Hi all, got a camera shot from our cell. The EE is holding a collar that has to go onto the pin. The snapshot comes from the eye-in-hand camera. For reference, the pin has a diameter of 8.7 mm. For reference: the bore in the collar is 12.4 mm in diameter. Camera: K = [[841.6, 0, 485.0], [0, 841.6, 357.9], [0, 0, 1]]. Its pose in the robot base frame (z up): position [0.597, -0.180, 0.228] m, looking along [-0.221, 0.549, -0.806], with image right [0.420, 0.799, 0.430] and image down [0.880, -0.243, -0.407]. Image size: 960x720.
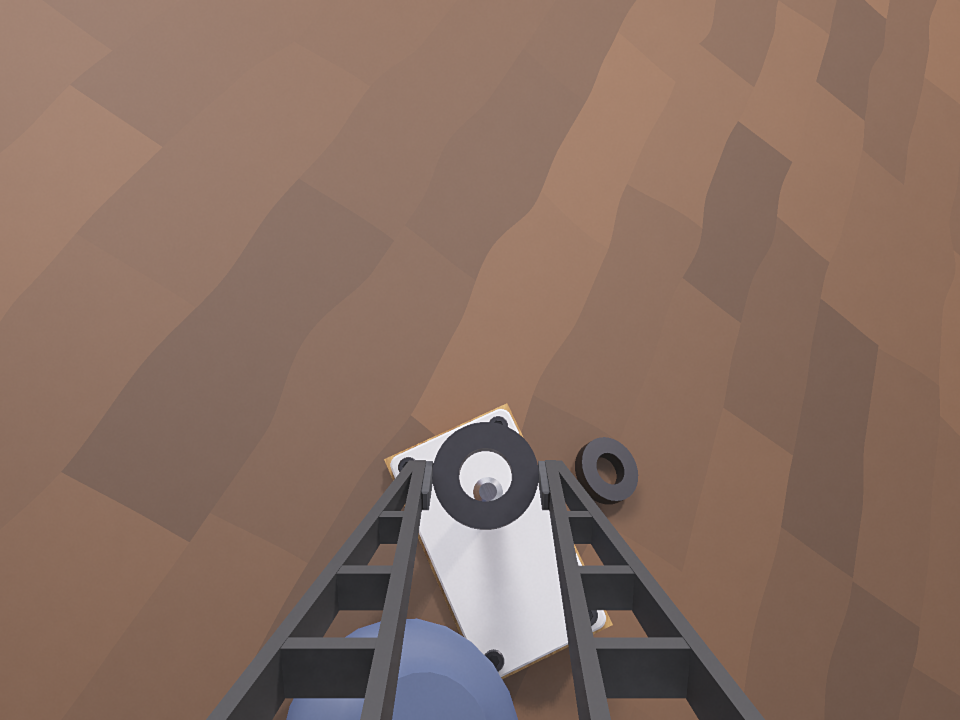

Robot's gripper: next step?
It's lined up and straight, so push it straight on.
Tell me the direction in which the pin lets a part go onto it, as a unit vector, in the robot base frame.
[0.00, 0.47, -0.88]
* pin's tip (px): (488, 491)
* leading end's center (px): (485, 477)
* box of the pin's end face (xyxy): [479, 482, 496, 500]
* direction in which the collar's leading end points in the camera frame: [0.01, 0.25, 0.97]
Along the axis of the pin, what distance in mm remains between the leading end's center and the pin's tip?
Hard to tell from nearly end-on: probably 27 to 53 mm. A look from the side would settle it.
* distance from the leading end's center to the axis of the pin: 0.8 mm
